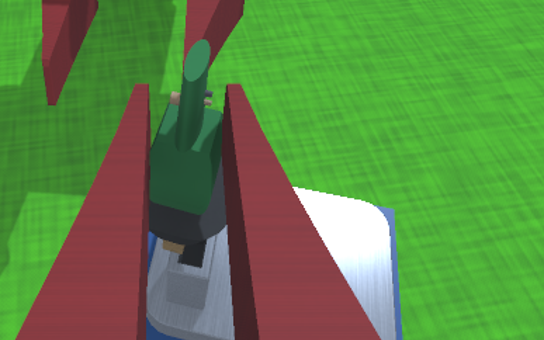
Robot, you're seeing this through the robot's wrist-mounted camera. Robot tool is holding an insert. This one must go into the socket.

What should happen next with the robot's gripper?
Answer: Swing the insert's back end 2.2 degrees toward the camera, pivoting on its tip. Twist it 3.2 degrees counterclockwise, as seen from its back end. Move the insert 4 mm right. Then guide it straight in.
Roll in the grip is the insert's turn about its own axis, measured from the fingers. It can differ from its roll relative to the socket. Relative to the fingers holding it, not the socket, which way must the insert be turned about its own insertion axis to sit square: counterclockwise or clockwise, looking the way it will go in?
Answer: Counterclockwise
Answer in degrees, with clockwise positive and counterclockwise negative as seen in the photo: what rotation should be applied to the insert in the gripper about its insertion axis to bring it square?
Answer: -15.8°
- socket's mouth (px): (193, 245)
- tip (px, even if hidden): (177, 235)
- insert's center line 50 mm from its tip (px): (193, 90)
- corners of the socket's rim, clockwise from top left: (187, 225), (207, 230), (200, 266), (179, 261)
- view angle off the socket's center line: 24.8 degrees
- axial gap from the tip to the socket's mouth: 4 mm
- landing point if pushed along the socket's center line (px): (176, 243)
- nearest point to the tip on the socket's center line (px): (194, 238)
